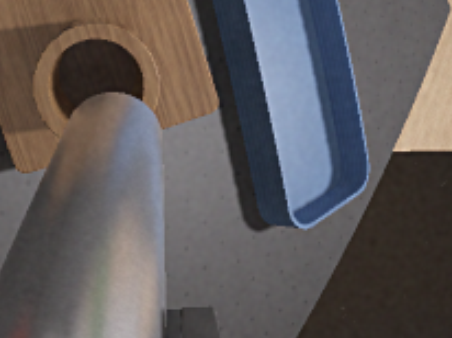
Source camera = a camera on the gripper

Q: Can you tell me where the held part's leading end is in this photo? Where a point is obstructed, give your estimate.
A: [114, 136]
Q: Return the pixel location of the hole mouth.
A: [95, 87]
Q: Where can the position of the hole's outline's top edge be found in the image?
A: [95, 38]
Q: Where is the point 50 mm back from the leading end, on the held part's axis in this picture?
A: [96, 219]
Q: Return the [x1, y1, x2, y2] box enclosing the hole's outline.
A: [47, 38, 144, 134]
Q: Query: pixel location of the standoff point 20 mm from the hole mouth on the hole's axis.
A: [95, 94]
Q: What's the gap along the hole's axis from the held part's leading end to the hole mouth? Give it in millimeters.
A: Unclear from nearly end-on: probably 14 to 34 mm. A side view would settle it.
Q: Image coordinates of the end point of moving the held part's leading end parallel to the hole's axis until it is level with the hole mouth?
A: [112, 123]
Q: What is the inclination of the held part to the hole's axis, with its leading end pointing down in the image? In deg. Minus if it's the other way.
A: -9
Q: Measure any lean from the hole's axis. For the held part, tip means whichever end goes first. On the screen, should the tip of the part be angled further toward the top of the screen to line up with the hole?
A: No
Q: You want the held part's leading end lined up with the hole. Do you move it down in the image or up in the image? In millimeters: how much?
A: up, 12.2 mm
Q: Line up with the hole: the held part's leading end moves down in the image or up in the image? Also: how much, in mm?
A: up, 12.2 mm
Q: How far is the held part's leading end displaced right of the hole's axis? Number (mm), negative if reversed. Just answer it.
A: +5.4
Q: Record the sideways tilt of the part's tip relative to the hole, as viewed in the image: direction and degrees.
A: Right, 5°
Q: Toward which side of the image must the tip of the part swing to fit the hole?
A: Left
